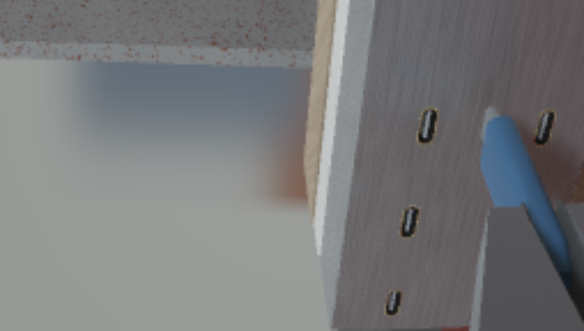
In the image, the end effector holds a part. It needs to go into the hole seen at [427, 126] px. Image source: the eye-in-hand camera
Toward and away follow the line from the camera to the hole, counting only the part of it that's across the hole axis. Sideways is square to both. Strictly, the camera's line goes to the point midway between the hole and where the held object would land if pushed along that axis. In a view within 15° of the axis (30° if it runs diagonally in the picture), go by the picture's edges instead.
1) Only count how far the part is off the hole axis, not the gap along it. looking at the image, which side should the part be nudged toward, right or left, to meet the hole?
left
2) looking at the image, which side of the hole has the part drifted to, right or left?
right
